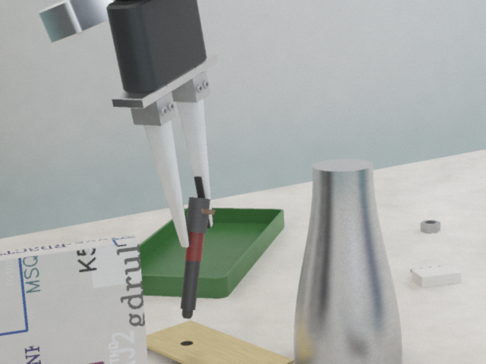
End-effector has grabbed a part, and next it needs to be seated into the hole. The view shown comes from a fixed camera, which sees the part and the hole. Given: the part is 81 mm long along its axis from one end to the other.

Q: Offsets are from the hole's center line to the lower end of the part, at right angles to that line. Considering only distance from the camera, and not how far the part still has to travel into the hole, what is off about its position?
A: It is too far from the camera
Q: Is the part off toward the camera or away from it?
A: away
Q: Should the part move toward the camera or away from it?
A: toward
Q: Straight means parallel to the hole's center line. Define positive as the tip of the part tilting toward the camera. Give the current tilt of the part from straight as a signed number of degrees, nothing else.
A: 14
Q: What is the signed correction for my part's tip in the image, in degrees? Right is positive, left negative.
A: 10°
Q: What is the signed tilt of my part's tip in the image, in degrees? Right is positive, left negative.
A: -10°
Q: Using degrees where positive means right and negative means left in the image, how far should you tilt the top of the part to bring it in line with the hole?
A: -10°
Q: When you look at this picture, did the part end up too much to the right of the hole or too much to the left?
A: right
